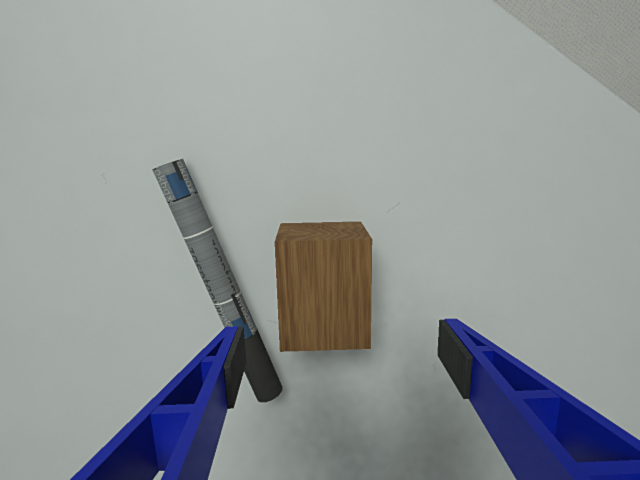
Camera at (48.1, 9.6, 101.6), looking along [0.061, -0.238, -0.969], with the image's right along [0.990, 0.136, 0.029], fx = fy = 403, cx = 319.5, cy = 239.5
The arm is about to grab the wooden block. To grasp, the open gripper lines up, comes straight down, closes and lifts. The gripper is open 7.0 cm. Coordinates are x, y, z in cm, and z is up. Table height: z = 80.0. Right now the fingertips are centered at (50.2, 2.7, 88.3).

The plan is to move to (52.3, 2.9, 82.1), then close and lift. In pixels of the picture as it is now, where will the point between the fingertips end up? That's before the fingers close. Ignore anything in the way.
(372, 283)

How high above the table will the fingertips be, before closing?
2.1 cm

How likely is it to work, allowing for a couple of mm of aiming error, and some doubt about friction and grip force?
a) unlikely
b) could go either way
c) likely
a
